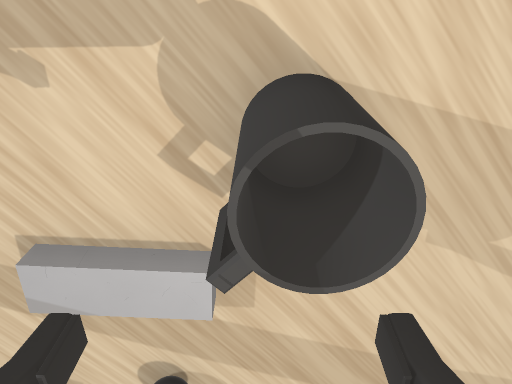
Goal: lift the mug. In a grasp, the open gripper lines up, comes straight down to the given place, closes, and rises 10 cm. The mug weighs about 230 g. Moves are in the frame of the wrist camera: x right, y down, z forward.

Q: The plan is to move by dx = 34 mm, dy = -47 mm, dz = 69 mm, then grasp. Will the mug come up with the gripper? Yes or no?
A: Yes
